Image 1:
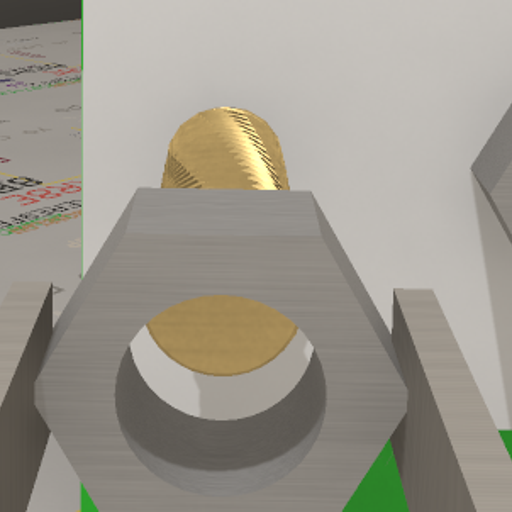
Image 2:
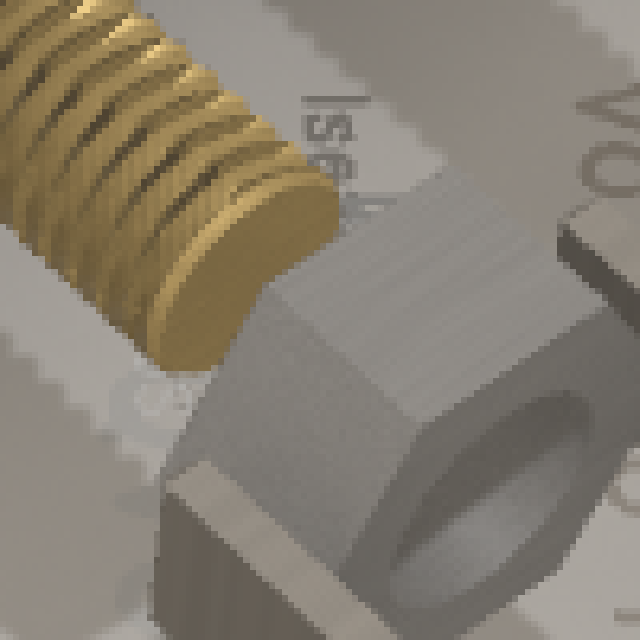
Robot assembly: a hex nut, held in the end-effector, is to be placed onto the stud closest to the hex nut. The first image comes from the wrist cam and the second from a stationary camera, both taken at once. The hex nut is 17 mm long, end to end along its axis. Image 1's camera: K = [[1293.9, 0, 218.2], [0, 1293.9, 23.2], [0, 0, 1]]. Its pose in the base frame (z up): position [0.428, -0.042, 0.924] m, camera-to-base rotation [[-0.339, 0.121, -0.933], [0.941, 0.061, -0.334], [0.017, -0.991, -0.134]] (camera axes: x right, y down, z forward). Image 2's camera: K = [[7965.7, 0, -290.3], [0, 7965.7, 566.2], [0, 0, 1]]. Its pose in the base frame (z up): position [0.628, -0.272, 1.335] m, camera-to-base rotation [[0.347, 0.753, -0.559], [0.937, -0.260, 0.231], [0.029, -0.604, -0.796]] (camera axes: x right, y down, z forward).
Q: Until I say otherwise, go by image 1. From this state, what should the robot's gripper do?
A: It's lined up and straight, so push it straight on.
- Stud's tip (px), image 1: [222, 299]
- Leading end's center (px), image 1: [221, 331]
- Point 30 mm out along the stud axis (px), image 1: [220, 410]
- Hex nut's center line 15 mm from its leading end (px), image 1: [220, 388]
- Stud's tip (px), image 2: [250, 279]
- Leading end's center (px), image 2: [337, 359]
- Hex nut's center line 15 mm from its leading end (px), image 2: [473, 483]
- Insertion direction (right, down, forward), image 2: [-0.64, -0.63, 0.45]
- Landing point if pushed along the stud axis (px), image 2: [250, 280]
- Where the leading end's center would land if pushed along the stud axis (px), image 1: [222, 300]
